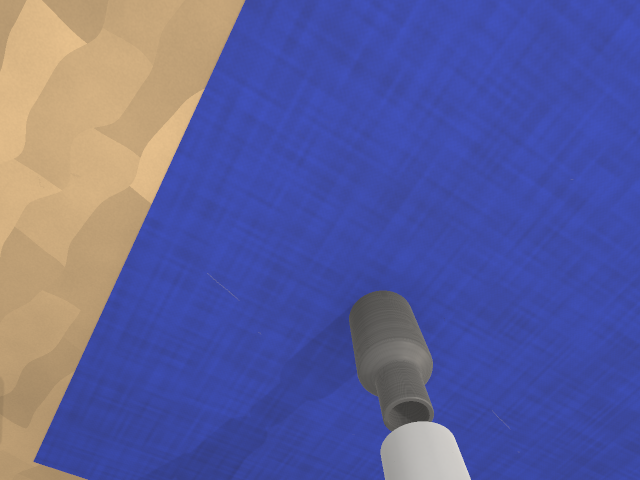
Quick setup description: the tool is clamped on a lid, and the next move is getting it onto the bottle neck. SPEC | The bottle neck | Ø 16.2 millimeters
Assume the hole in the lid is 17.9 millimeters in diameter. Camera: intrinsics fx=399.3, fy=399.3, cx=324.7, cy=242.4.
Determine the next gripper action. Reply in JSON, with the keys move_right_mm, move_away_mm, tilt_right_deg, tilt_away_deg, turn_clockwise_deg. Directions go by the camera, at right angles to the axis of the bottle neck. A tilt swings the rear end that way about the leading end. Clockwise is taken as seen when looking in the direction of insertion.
{"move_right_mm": -0.1, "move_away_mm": 0.2, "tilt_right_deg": 0, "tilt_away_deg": 0, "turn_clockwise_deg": 0}
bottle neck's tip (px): [408, 417]
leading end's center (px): [417, 448]
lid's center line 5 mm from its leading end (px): [422, 464]
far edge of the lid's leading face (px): [424, 472]
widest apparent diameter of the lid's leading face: 76 px
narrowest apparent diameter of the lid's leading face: 52 px
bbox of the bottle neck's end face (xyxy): [383, 397, 434, 435]
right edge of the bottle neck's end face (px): [433, 410]
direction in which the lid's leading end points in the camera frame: [-0.04, -0.40, 0.92]
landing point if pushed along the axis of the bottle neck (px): [408, 416]
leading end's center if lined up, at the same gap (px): [417, 449]
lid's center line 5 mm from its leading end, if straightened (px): [422, 464]
